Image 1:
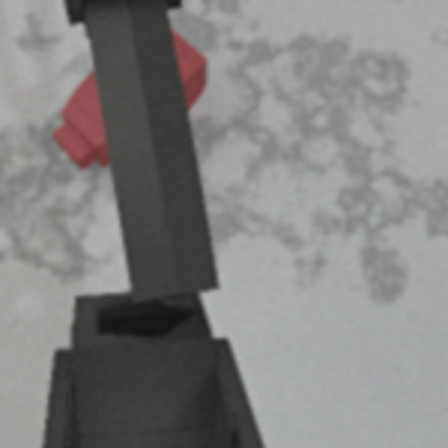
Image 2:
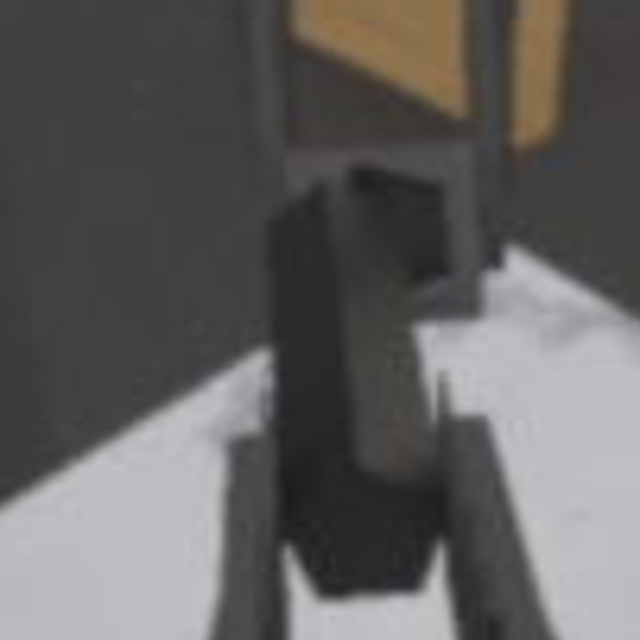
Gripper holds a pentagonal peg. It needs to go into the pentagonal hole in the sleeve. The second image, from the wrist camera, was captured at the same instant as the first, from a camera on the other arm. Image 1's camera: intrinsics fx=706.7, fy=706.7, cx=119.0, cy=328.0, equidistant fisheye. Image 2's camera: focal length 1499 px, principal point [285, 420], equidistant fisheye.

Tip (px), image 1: [175, 296]
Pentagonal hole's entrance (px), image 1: [139, 315]
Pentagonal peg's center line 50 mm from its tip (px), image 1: [130, 41]
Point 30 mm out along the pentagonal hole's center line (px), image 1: [129, 154]
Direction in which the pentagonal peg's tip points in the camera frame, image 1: [0.16, 0.99, 0.00]
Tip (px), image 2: [330, 235]
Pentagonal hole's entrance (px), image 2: [385, 237]
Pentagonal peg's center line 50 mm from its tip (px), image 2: [355, 445]
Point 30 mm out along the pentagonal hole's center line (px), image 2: [373, 235]
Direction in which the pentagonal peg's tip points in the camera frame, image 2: [-0.02, -0.52, 0.85]
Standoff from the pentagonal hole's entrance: 3 mm
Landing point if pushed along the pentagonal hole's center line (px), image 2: [332, 235]
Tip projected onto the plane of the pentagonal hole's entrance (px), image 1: [176, 314]
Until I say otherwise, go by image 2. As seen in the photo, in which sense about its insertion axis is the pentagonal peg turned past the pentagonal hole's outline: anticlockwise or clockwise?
clockwise
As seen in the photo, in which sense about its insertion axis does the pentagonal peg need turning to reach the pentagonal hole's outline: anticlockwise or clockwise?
anticlockwise
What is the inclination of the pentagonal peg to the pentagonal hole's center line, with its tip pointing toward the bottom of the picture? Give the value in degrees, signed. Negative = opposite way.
-25
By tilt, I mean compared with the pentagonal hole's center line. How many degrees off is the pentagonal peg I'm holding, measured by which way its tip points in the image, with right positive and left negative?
-7°
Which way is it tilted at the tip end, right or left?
left
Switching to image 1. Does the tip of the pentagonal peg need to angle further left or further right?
Further left
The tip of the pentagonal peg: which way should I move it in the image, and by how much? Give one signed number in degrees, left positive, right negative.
6°
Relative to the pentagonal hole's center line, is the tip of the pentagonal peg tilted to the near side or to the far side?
Near side
